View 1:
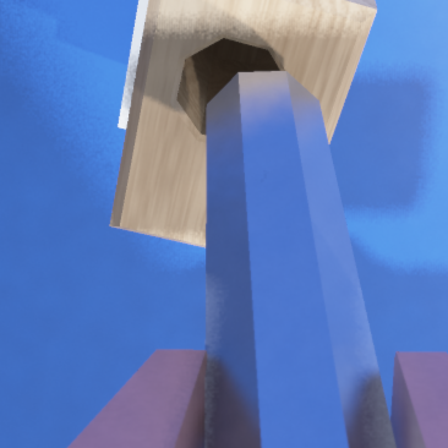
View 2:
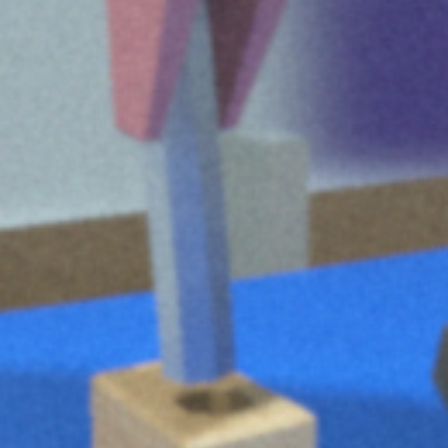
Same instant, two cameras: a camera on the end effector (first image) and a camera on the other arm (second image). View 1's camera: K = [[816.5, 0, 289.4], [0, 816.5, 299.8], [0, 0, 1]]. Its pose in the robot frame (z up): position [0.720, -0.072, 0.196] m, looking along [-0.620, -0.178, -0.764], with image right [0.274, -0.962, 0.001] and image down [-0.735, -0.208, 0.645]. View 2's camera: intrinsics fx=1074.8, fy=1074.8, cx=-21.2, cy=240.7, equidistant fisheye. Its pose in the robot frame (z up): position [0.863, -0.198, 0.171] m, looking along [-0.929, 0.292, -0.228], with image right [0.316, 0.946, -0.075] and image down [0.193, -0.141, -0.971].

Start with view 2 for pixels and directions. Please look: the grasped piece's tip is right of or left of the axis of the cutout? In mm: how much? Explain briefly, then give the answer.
Tip at (199, 368), cutout at (215, 398)
Gap along the axis ≈ 9.1 mm
Pushed straight in, it lands at (199, 405)
Its miss has a component of 15.5 px left
Scale that way ≈ 4.3 px/mm
Offset = 15.5 / 4.3 = 3.6 mm
Answer: Left, 3.6 mm
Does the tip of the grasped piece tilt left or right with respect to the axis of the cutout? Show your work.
Tip at (199, 368)
50 mm back along its center line: (181, 152)
If it were straight, that would be at (193, 149)
The difference has a component of 12.6 px left
At about 4.63 px/mm, that's 12.6 / 4.63 = 2.7 mm
Its rear end leans asin(2.7 / 50) = 3° that way, so its tip points right
Answer: Right
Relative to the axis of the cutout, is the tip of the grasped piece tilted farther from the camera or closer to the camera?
Farther
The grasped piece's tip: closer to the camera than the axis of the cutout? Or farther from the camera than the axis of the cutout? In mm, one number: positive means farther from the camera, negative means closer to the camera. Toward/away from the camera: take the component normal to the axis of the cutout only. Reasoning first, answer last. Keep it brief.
View 2: tip at (199, 368), cutout at (215, 398)
View 1: tip at (263, 123), cutout at (232, 96)
Let g be the gap along the axis, d the offset away from view 2's camera, and s the offset to the right in view 2
s ≈ -3.6 mm
In view 2 it looks 7.1 mm out along the axis: 0.93 g + 0.38 d = 7.1
In view 1 it looks 5.1 mm across the axis (right is positive): -0.6 d - 0.8 s = 5.1
Solving: g = 9.1 mm, d = -3.7 mm
Answer: -3.7
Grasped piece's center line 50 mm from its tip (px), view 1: (288, 355)
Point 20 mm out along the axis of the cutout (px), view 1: (225, 160)
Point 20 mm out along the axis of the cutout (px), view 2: (214, 317)
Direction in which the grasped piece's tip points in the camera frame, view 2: [0.14, 0.95, 0.26]
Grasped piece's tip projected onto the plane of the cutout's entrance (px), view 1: (265, 96)
